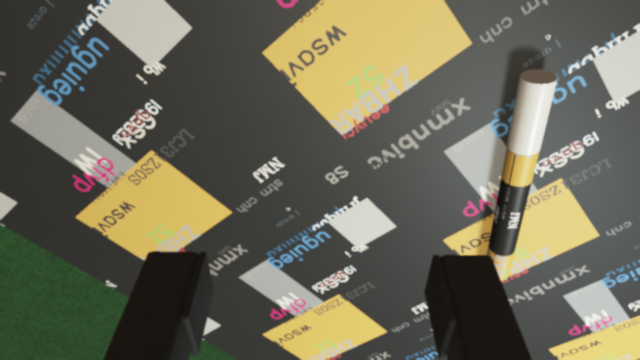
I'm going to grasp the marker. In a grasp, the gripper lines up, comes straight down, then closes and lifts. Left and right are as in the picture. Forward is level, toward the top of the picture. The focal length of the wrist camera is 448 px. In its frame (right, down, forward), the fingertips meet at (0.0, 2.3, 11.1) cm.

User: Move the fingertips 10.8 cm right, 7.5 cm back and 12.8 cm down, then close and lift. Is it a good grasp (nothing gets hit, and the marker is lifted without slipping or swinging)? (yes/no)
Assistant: yes

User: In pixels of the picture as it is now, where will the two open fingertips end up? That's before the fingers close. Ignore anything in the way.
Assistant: (462, 186) and (555, 187)

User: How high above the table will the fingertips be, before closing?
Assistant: 0.6 cm

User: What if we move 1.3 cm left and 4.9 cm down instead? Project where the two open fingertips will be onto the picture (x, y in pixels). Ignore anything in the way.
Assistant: (200, 158) and (361, 159)

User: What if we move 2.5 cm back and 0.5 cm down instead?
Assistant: (226, 313) and (412, 316)

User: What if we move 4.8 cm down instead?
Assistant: (239, 160) and (402, 162)

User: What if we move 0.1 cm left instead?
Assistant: (205, 270) and (423, 273)

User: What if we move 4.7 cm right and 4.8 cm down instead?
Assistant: (381, 159) and (543, 161)

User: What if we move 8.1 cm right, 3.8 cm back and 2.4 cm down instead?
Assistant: (479, 291) and (637, 293)

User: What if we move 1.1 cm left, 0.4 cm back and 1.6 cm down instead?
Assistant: (184, 236) and (375, 239)
